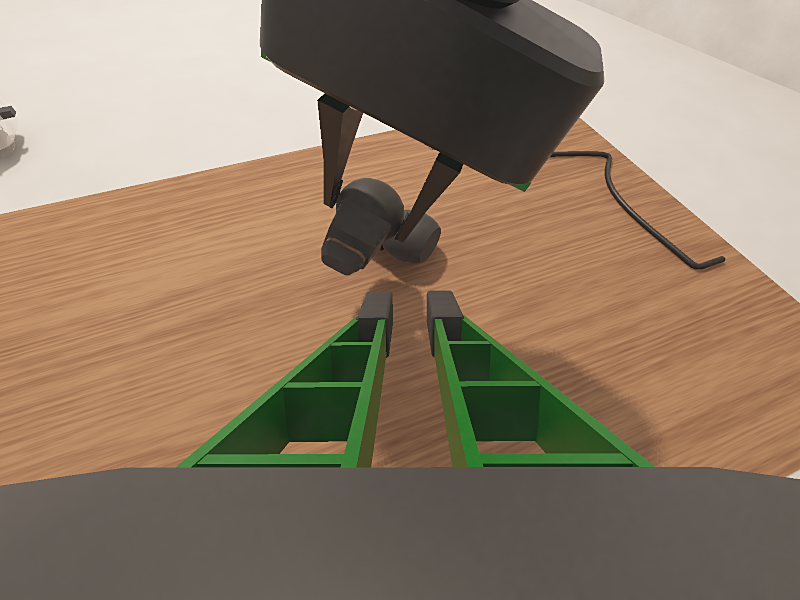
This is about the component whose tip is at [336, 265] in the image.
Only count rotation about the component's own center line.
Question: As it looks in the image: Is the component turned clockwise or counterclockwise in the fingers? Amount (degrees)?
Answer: clockwise, 3°

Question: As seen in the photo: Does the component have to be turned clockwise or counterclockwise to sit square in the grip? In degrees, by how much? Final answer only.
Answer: counterclockwise, 3°
